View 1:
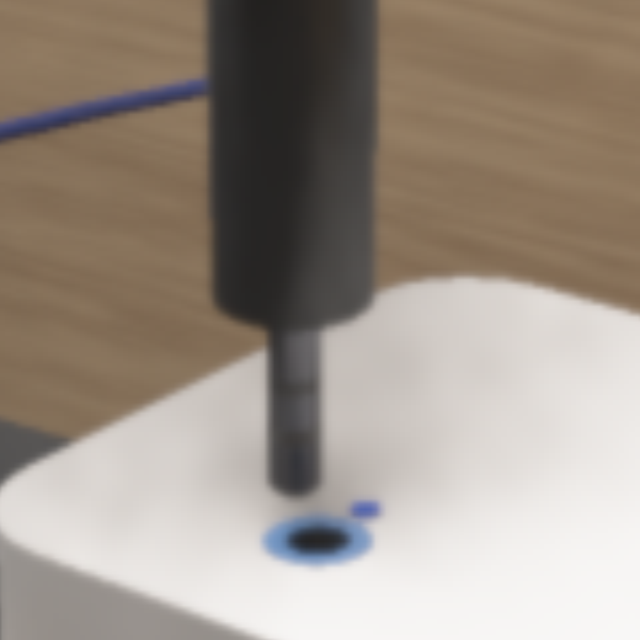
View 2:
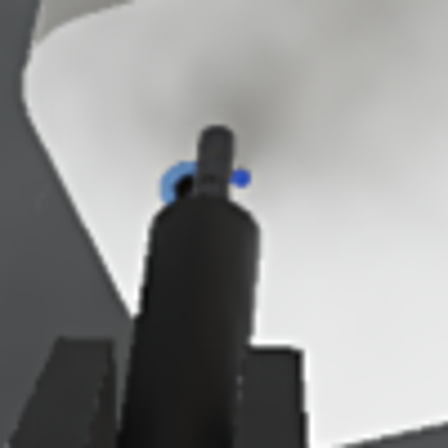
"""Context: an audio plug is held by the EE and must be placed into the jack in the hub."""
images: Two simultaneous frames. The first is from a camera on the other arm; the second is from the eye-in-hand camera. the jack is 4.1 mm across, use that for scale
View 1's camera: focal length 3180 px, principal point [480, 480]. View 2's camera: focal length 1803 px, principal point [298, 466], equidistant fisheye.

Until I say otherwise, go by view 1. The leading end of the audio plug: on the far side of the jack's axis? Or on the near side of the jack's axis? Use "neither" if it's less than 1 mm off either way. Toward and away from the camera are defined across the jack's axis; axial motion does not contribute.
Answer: far side

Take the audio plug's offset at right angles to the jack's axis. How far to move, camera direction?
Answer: 6.9 mm toward the camera.

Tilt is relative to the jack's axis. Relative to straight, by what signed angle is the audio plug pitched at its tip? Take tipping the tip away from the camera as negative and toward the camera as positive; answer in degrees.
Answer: -5°

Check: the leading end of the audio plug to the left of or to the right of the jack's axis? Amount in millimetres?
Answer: 1.4 mm left

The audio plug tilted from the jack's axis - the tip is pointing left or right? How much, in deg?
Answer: 1° left

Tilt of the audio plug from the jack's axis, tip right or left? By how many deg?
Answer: 1° left

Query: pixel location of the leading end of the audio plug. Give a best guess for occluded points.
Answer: [294, 489]

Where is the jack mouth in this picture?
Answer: [318, 541]

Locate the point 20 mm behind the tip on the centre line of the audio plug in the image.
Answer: [293, 205]

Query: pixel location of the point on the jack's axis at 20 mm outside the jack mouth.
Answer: [313, 239]

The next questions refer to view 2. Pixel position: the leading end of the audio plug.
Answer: [217, 135]

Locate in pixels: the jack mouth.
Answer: [194, 189]

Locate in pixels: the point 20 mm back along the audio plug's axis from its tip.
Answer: [199, 283]

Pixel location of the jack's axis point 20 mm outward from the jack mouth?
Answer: [182, 326]

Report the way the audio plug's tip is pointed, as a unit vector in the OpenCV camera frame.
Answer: [0.05, -0.77, 0.64]

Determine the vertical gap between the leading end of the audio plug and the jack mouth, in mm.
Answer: 0.3

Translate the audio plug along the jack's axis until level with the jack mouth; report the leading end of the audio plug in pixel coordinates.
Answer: [218, 134]

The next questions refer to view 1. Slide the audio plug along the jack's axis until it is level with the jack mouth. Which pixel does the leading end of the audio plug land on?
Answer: [294, 492]
